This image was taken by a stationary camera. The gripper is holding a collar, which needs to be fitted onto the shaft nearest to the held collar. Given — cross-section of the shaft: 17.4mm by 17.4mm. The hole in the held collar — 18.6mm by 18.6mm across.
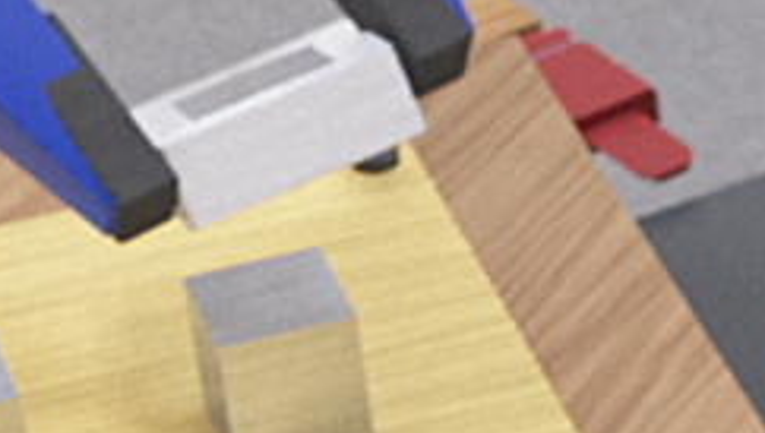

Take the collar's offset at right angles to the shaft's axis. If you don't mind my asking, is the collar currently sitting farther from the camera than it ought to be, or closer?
closer

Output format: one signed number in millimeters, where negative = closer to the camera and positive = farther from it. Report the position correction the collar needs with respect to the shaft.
1.4

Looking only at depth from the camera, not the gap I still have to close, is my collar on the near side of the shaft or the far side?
It's on the near side.

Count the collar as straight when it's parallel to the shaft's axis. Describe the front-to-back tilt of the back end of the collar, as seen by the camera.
Leaning away from the camera

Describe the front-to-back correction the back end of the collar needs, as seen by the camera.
Leaning toward the camera

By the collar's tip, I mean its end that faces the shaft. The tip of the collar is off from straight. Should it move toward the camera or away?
away

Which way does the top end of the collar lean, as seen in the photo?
Left

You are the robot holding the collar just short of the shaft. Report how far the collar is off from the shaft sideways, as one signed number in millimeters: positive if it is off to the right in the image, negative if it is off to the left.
+4.8 mm

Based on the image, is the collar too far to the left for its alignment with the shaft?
No

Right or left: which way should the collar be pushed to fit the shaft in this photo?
It should be pushed to the left.
